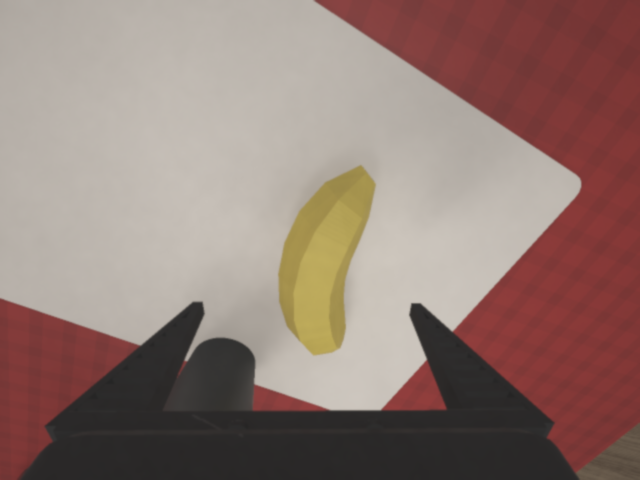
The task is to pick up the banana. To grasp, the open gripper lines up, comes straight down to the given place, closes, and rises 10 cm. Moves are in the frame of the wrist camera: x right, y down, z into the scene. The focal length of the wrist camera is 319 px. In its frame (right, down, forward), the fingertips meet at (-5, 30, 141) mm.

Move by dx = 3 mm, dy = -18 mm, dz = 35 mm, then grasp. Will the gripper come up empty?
No.
